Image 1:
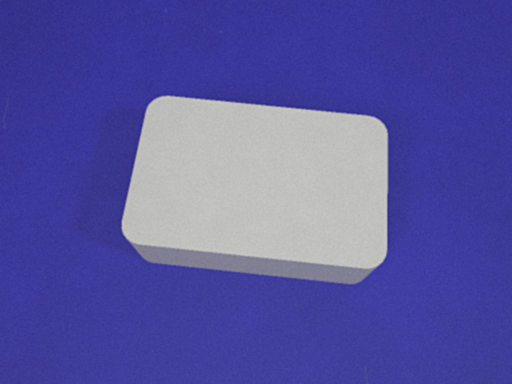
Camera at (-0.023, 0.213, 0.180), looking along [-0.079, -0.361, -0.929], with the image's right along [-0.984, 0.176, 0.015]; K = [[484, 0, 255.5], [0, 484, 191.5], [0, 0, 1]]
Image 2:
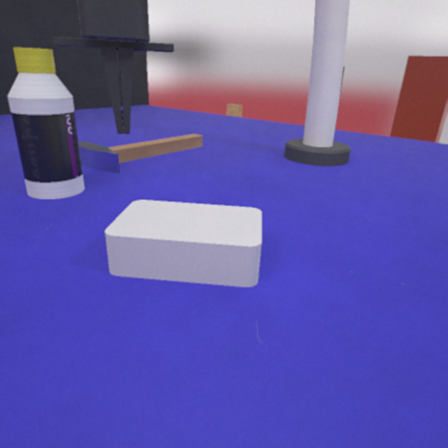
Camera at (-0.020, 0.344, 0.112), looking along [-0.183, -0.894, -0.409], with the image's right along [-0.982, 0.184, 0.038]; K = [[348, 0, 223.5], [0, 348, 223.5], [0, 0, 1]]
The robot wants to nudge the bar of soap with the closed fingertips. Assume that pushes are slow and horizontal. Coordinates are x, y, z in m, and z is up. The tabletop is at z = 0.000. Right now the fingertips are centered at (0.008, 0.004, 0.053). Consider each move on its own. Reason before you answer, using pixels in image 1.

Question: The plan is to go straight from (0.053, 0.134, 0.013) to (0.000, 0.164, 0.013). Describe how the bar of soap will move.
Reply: Center of mass: (259, 190)
Path: (5, 195) to (159, 249)
Looking along the push, its line passes 0.033 m right of the center of mass.
Pushing on the right turns it counterclockwise.
Answer: It slides, and turns counterclockwise by about 15° (seen from above).

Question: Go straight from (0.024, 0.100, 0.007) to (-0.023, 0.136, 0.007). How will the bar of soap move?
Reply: Center of mass: (259, 190)
Path: (85, 112) to (213, 175)
Looking along the push, its line passes 0.001 m right of the center of mass.
That leaves almost no lever to turn it.
Answer: It slides along with almost no turn.

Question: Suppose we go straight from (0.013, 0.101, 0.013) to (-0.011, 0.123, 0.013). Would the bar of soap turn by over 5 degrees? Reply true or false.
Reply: Center of mass: (259, 190)
Path: (110, 102) to (177, 143)
Looking along the push, its line passes 0.001 m right of the center of mass.
That leaves almost no lever to turn it.
Answer: false

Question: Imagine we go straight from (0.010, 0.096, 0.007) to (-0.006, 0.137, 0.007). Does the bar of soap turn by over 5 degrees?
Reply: Center of mass: (259, 190)
Path: (120, 99) to (169, 184)
Looking along the push, its line passes 0.027 m right of the center of mass.
Pushing on the right turns it counterclockwise.
Answer: Yes
